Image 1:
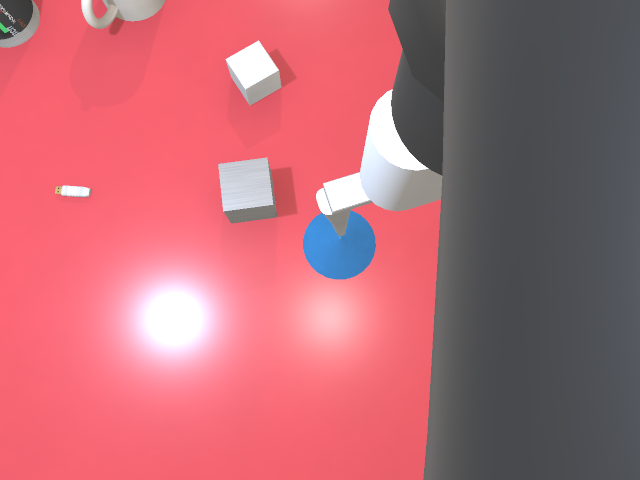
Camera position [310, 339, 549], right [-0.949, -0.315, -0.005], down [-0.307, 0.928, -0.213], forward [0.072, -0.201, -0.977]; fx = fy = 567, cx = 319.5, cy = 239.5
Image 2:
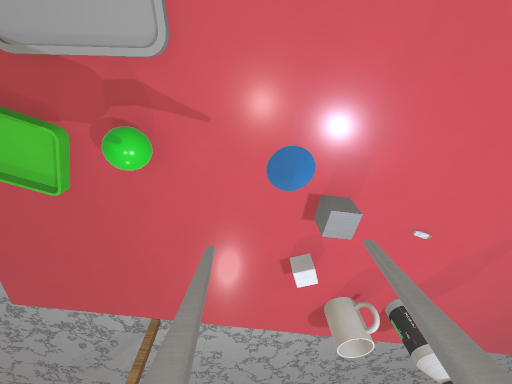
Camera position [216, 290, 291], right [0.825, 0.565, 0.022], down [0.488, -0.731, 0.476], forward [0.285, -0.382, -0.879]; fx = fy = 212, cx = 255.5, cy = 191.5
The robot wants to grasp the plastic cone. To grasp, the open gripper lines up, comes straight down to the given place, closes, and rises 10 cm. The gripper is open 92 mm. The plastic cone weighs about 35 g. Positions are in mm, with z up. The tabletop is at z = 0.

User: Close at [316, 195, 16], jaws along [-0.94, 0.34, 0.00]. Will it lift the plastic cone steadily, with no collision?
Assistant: No.

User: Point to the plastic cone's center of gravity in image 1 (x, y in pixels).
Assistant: [339, 242]
